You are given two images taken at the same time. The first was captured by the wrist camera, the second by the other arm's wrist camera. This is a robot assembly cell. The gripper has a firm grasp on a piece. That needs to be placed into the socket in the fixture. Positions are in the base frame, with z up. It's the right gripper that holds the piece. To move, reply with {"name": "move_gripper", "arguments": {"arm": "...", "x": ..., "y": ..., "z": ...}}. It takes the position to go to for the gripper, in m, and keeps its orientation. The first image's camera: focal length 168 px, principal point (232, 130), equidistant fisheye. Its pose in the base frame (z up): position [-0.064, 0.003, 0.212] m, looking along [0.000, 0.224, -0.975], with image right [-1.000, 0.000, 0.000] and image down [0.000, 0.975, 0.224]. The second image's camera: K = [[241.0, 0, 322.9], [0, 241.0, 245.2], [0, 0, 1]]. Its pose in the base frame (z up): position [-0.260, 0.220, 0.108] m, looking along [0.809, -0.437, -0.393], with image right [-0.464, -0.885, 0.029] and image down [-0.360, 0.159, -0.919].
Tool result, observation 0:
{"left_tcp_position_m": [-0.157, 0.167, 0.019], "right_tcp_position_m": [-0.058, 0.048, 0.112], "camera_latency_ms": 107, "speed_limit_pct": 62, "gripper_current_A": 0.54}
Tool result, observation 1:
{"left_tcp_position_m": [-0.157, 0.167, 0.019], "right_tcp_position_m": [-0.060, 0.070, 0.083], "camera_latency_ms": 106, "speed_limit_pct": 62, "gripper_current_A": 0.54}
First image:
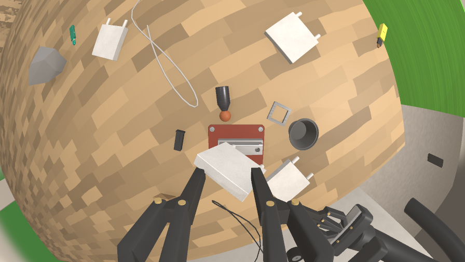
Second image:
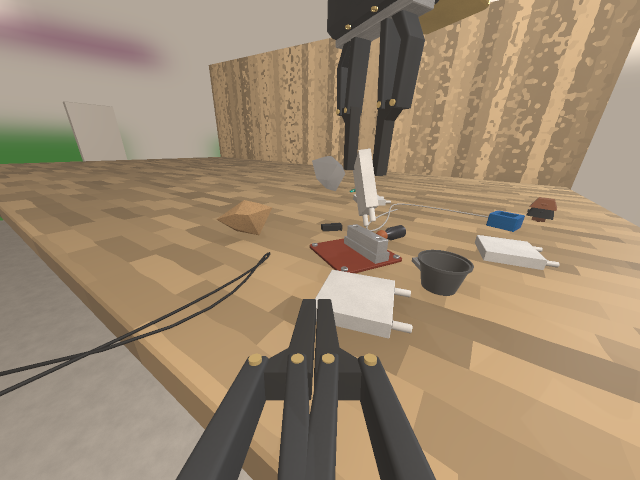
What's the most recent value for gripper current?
0.54 A
